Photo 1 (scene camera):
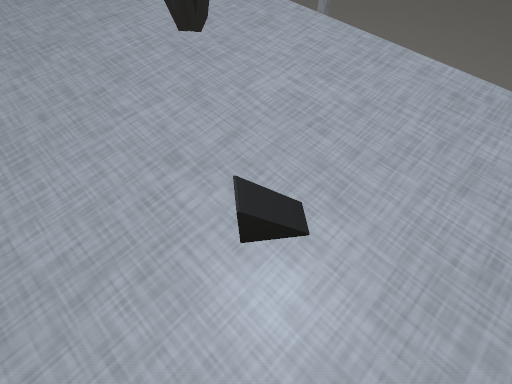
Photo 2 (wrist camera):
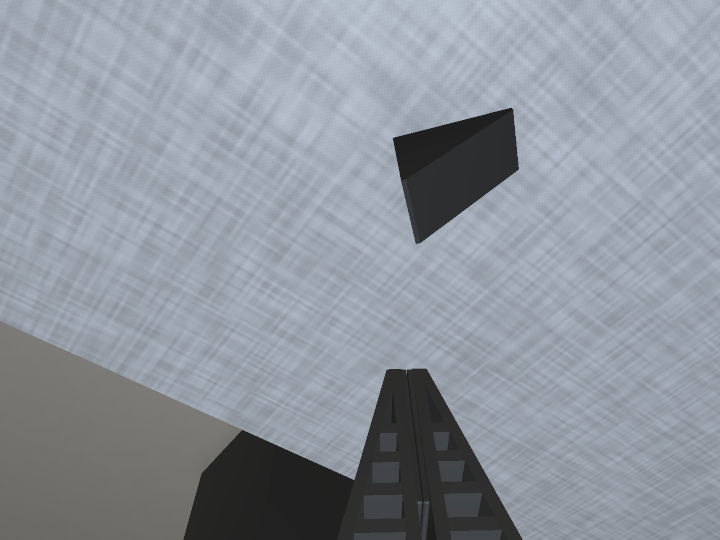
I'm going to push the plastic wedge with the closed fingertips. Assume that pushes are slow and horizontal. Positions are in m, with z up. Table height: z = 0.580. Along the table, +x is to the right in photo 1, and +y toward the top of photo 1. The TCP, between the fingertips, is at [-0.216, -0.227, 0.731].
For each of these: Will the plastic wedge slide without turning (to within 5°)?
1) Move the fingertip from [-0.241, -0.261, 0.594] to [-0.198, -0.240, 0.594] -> Yes
